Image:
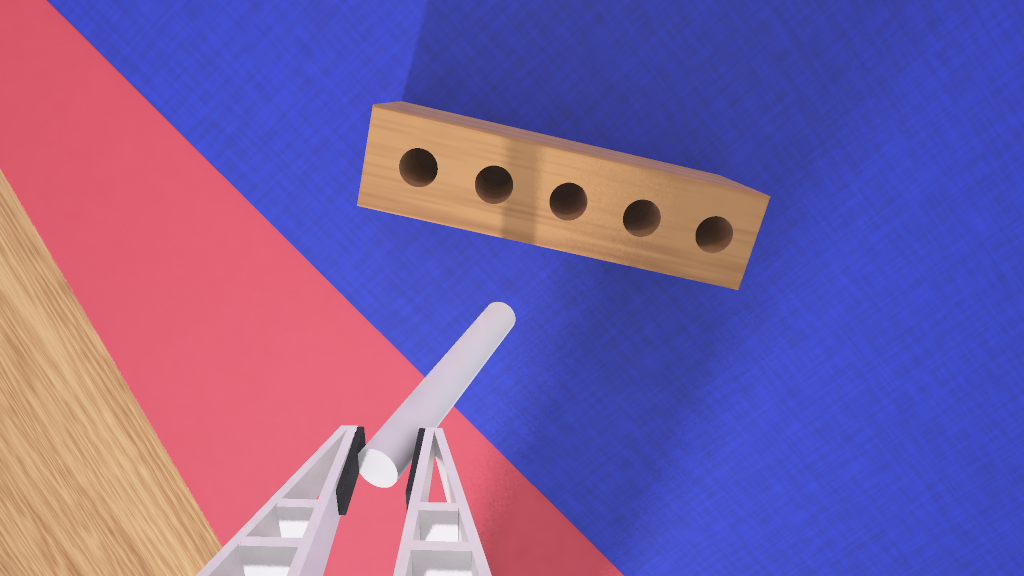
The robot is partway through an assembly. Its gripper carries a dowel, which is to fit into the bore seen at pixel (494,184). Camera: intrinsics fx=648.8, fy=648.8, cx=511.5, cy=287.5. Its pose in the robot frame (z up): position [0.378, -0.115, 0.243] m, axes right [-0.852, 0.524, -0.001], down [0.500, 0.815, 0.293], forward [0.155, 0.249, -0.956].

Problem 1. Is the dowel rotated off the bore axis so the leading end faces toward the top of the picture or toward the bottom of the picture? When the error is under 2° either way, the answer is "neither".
up

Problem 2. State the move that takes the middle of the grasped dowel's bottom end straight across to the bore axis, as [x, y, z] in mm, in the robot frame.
[-17.8, -32.6, 0.0]

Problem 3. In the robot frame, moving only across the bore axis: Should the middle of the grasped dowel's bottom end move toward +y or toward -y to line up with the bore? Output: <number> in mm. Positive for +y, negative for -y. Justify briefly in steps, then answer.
Move to the right ≈ -1.9 mm, along [-0.85, 0.52, 0.00]
Move toward the bottom of the picture ≈ -37.1 mm, along [0.52, 0.85, 0.00]
y: -1.9 × 0.52 + -37.1 × 0.85 = -32.5 mm
Answer: -32.5

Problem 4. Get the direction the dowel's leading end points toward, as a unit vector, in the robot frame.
[-0.35, 0.07, -0.93]

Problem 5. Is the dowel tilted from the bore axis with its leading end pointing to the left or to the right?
right

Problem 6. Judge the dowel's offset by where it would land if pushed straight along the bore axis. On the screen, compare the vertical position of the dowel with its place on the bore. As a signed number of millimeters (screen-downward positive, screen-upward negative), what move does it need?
-37.1 mm

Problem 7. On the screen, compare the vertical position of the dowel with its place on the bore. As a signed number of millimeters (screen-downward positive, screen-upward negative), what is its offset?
+37.1 mm
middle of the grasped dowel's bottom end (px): (500, 316)
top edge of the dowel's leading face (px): (499, 301)
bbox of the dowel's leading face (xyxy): [485, 301, 515, 330]
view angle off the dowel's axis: 34°
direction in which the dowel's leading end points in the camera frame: [0.34, -0.40, 0.85]
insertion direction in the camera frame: [0.00, -0.29, 0.96]

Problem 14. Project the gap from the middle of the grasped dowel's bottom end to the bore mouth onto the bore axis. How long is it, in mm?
Can't tell exactly when looking along the axis: roughly 0 to 20 mm. A side view would settle it.
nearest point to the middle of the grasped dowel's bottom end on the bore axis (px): (492, 190)
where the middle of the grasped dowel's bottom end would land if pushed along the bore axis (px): (500, 303)
